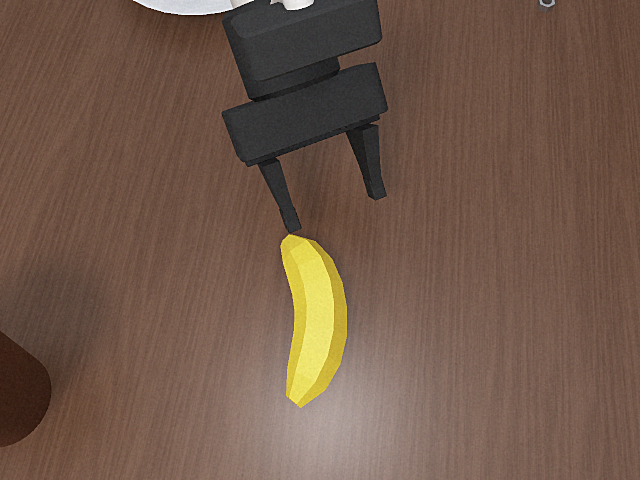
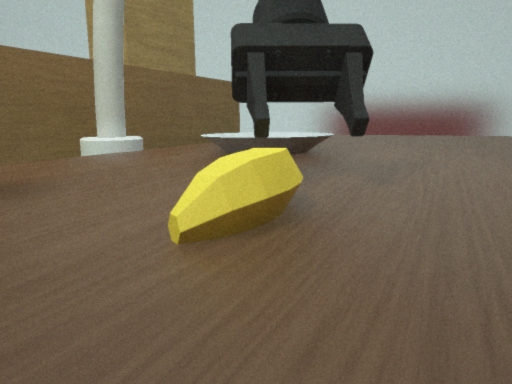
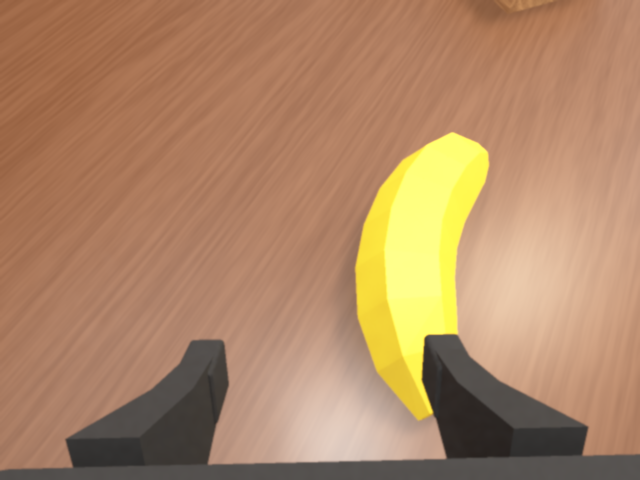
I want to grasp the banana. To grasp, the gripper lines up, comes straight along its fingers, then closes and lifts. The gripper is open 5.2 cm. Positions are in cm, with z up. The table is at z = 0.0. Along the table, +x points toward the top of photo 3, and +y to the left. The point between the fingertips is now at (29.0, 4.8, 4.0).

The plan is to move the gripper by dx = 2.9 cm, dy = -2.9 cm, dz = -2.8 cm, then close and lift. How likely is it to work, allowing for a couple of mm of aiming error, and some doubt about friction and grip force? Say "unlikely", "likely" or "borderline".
likely

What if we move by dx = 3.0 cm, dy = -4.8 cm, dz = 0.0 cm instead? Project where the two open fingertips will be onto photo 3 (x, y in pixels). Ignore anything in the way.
(396, 261) and (569, 257)
